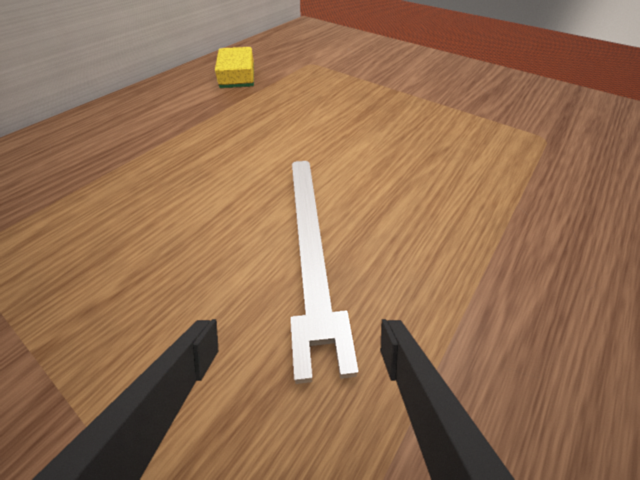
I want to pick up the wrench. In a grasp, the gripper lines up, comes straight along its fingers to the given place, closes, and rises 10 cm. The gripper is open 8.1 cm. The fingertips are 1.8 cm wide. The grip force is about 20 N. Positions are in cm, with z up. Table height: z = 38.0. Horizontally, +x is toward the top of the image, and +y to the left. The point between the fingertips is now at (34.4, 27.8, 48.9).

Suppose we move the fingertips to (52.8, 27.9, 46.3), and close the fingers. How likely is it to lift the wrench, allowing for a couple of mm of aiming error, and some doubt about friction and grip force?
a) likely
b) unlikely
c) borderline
b

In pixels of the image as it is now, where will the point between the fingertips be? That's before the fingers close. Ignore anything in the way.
(308, 155)
